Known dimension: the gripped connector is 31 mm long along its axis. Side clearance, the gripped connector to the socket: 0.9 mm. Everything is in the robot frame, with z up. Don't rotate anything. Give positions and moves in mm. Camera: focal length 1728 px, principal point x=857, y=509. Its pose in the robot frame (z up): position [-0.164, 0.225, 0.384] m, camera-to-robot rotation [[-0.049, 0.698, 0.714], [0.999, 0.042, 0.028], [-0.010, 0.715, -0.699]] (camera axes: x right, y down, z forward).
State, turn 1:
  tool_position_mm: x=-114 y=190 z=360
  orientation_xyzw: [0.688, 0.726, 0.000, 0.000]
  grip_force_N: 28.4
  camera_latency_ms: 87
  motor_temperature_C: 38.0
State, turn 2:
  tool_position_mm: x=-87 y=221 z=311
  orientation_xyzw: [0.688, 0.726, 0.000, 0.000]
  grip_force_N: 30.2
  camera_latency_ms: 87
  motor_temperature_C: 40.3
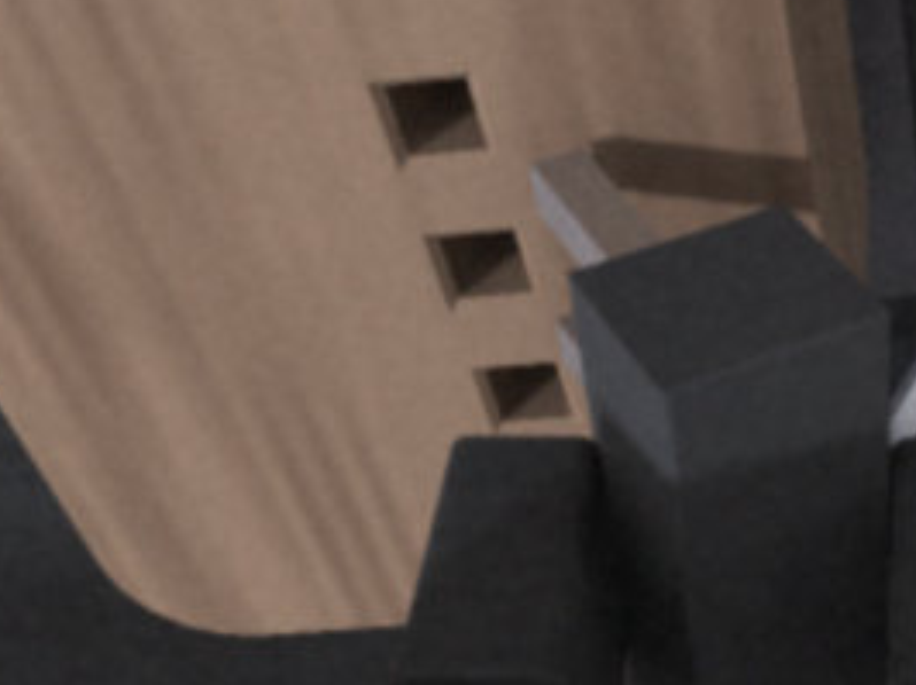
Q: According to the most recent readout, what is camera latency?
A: 87 ms

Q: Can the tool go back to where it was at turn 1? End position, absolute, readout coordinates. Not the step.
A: x=-114 y=190 z=360

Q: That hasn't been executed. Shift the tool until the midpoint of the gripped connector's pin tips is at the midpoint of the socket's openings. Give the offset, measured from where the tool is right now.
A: x=-2 y=-7 z=-4
